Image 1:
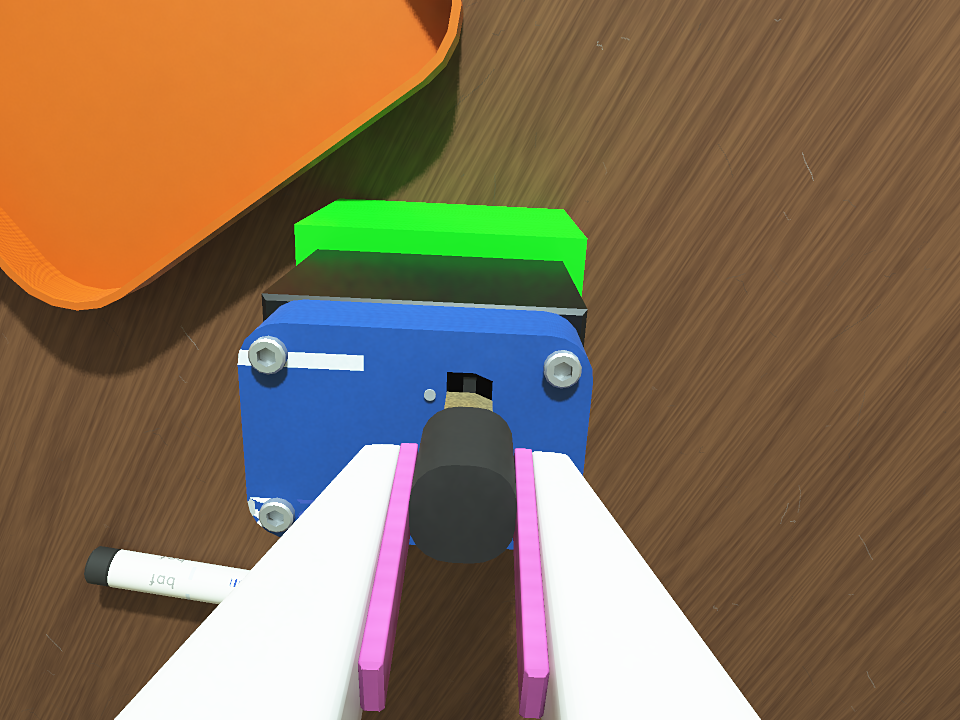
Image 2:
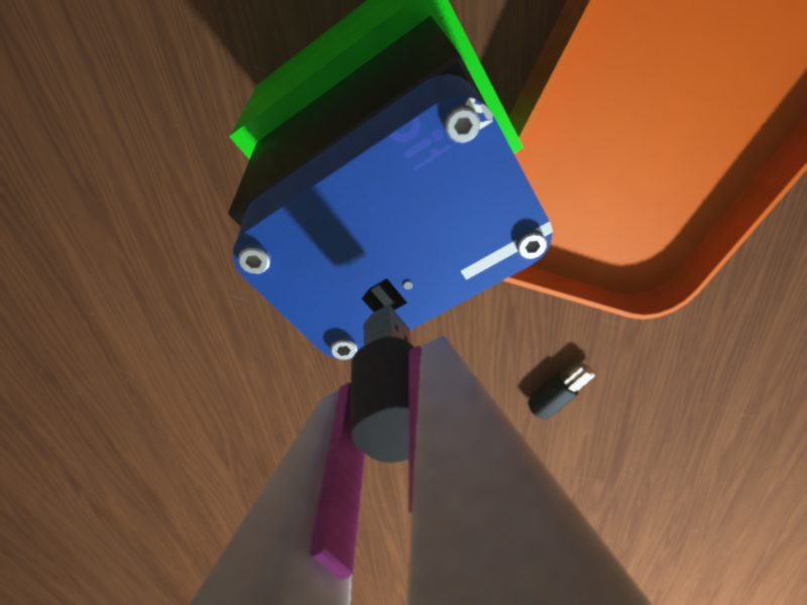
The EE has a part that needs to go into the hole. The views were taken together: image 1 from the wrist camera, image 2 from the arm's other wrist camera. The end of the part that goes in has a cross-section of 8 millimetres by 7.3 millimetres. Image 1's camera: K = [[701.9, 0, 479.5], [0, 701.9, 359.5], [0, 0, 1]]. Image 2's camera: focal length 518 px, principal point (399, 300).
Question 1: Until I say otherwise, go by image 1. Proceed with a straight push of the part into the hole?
Yes. It's lined up and straight, so slide it straight in.
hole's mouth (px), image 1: (469, 396)
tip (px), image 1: (468, 415)
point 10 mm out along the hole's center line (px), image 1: (467, 420)
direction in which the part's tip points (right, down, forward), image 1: [0.01, -0.33, 0.94]
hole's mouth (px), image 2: (383, 299)
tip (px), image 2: (384, 323)
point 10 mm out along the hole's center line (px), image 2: (385, 327)
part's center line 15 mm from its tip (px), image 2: (389, 373)
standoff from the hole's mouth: 0.0084 m
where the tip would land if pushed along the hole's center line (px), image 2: (382, 299)
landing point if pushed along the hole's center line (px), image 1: (470, 395)
